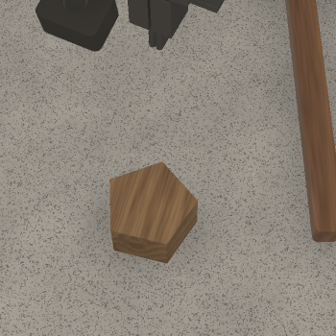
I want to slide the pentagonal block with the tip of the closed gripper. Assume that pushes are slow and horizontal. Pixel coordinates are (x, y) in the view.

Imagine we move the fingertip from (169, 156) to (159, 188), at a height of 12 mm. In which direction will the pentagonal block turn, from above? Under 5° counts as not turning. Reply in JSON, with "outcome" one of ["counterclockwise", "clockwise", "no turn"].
{"outcome": "no turn"}
